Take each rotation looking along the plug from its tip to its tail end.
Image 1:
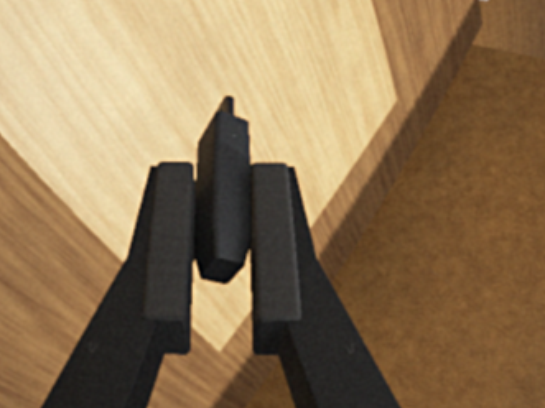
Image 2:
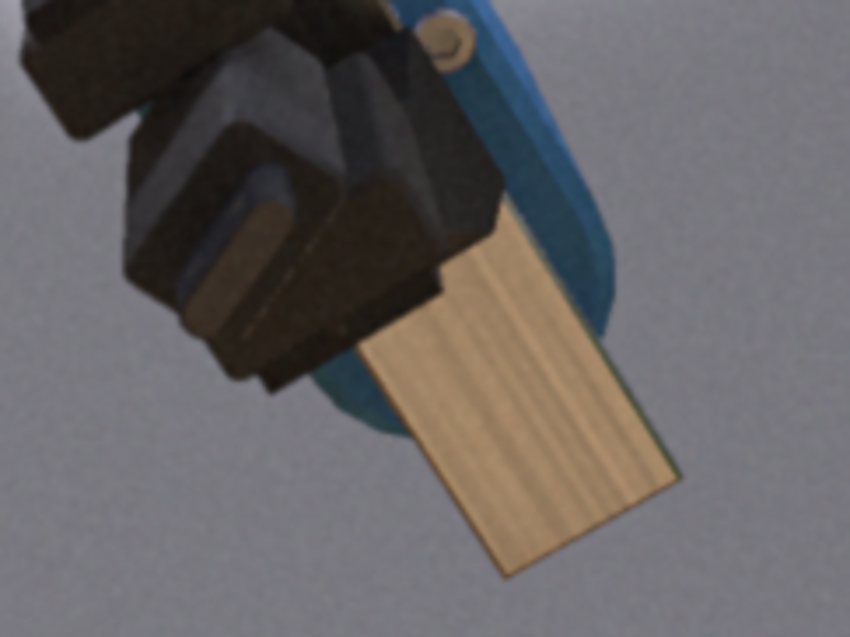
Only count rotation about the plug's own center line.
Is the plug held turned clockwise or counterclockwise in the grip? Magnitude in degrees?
23° counterclockwise

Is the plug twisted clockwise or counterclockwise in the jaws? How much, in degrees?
23° counterclockwise
